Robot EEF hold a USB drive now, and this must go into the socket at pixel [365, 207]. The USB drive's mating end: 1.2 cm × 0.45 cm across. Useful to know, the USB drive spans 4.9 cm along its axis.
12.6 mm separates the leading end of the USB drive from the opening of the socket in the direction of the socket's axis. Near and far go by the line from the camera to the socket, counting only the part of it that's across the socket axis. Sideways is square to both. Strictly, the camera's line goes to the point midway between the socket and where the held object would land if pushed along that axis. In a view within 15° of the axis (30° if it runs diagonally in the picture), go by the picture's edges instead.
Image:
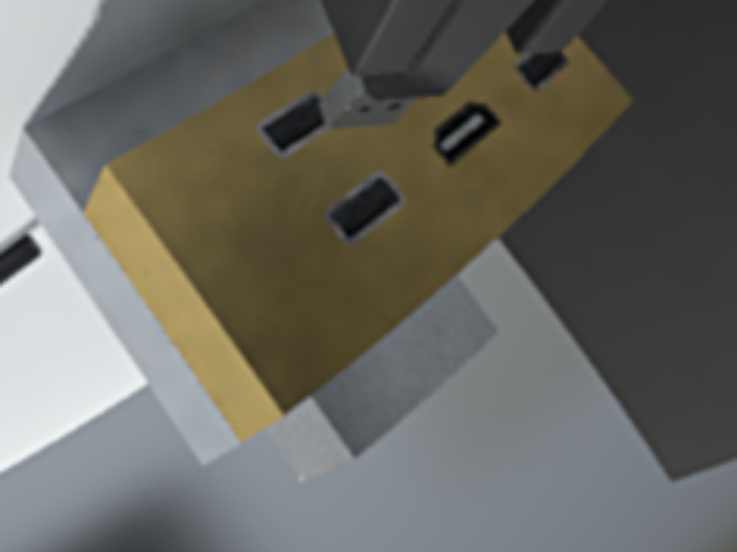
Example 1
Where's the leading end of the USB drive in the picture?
[355, 114]
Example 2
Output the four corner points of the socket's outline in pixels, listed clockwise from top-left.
[328, 214], [381, 174], [401, 200], [348, 241]
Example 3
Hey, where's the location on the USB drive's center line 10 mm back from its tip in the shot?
[389, 77]
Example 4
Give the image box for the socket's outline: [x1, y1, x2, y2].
[328, 174, 401, 241]
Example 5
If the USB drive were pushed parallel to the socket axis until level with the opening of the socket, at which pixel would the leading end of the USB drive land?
[322, 156]
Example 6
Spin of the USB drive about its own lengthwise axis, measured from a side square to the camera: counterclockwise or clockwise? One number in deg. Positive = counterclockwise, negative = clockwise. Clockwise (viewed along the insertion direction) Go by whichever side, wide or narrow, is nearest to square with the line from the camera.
-33
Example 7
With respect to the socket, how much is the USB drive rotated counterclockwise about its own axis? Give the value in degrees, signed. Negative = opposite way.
-24
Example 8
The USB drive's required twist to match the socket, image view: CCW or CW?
CCW
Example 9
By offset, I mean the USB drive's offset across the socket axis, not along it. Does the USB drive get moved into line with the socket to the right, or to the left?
right
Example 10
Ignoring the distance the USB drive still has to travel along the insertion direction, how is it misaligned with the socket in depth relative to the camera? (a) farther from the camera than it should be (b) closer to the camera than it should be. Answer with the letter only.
a
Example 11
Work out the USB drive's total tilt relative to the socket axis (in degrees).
5
